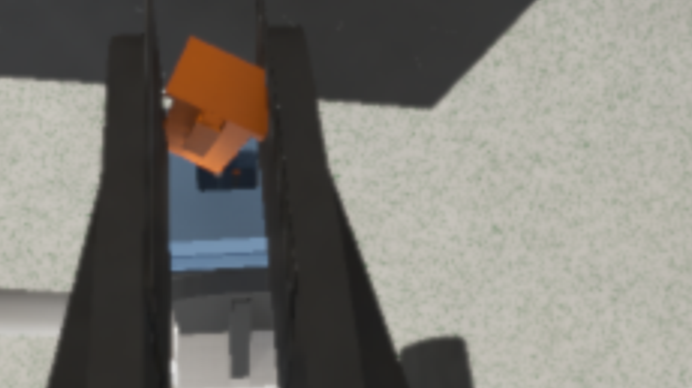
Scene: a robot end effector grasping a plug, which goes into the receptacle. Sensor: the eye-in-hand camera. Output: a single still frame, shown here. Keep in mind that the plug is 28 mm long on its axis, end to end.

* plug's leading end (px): (195, 139)
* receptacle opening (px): (227, 170)
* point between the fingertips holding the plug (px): (208, 70)
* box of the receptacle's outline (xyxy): [194, 148, 259, 192]
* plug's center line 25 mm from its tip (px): (223, 94)
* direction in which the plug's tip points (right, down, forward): [-0.03, 0.15, 0.99]
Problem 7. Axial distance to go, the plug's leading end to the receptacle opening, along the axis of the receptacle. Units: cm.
Hard to tell from nearly end-on: roughly 1.50 to 3.00 cm. A look from the side would help.
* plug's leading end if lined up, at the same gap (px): (227, 121)
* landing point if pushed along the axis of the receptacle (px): (201, 185)
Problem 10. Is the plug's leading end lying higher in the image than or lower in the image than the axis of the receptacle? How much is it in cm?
lower, 0.21 cm
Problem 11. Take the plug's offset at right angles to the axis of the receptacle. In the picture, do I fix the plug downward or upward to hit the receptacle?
Fix it upward in the picture.
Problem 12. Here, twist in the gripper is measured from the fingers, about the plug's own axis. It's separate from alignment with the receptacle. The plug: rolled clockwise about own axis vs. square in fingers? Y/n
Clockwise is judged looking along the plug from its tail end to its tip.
yes
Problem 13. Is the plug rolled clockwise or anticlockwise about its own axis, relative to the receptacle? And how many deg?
clockwise, 26.9°
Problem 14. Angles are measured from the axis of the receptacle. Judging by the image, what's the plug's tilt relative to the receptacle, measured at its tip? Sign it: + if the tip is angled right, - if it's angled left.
-7.3°
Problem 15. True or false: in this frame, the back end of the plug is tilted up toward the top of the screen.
False
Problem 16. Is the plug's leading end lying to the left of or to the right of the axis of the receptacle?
left
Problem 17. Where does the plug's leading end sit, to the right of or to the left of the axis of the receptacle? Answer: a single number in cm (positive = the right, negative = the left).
-0.36
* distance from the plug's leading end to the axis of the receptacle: 0.42 cm
